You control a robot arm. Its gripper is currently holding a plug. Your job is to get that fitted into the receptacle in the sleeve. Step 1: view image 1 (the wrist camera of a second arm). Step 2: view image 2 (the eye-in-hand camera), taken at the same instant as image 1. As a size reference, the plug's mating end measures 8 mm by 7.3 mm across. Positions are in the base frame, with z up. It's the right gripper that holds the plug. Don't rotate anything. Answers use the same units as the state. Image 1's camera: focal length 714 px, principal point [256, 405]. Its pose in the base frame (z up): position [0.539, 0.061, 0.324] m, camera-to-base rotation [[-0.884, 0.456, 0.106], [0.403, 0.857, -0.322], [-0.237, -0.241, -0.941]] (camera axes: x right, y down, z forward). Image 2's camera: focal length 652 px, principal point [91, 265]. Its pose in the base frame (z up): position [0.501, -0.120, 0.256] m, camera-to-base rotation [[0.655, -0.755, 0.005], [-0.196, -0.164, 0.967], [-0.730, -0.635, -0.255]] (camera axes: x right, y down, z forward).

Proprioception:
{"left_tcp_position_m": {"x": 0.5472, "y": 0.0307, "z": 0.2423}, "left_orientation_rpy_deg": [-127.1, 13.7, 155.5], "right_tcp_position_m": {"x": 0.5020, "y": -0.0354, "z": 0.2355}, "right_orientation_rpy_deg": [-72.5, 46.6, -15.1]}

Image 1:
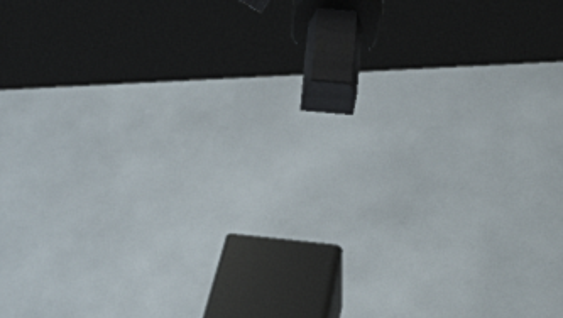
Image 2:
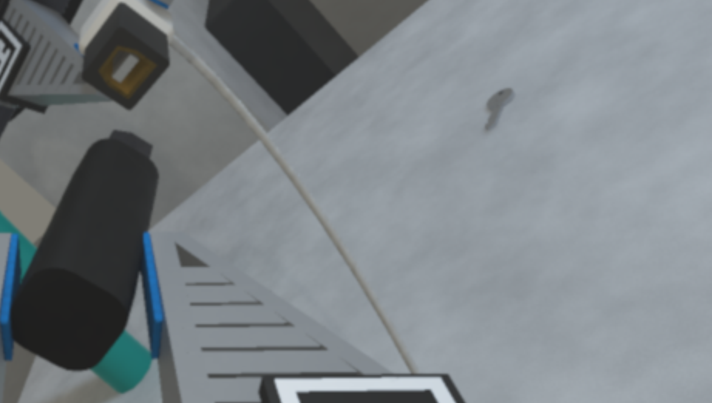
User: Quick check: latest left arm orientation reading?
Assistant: [-127.1, 13.7, 155.5]
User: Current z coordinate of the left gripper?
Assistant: 0.2423
